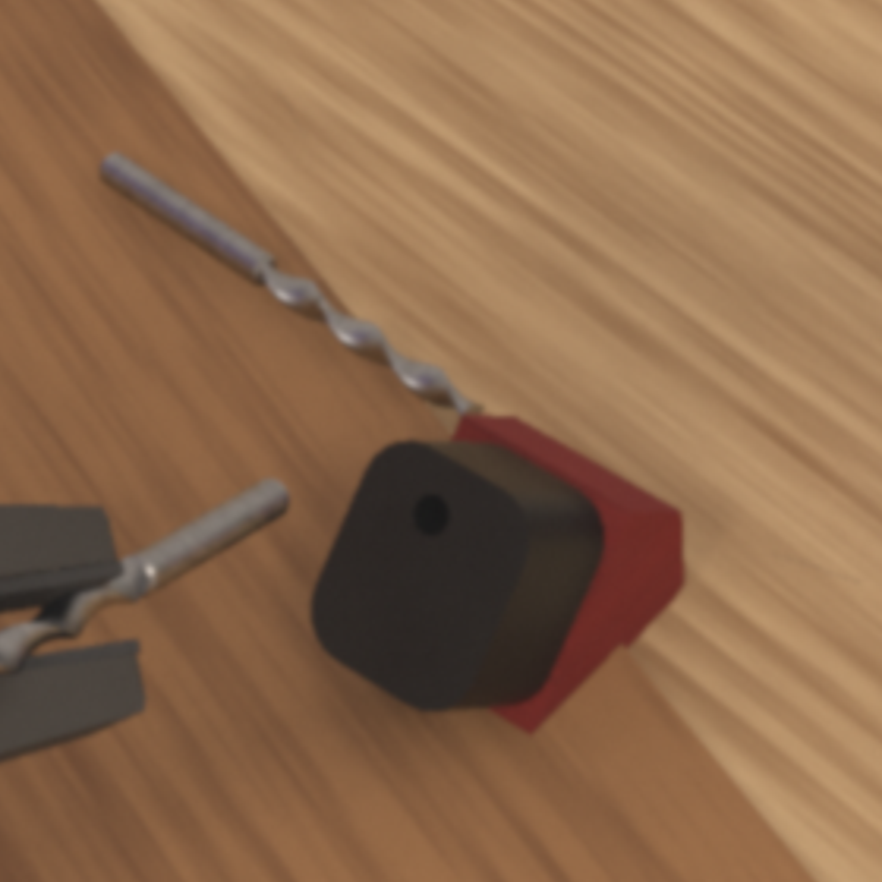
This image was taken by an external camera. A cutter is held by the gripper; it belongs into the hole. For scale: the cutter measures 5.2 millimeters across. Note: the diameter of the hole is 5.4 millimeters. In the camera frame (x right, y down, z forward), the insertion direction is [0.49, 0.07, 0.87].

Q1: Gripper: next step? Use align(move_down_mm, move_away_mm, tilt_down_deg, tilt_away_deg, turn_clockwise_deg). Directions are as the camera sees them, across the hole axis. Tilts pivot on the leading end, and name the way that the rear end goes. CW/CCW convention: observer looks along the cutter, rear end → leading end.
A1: align(2.2, -2.3, -16, 4, 0)
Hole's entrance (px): [431, 515]
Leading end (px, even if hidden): [272, 497]
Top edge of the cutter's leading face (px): [270, 480]
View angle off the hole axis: 31°
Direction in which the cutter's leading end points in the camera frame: [0.41, -0.21, 0.89]
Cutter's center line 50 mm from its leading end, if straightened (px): [29, 495]
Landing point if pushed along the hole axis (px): [416, 498]
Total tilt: 17°
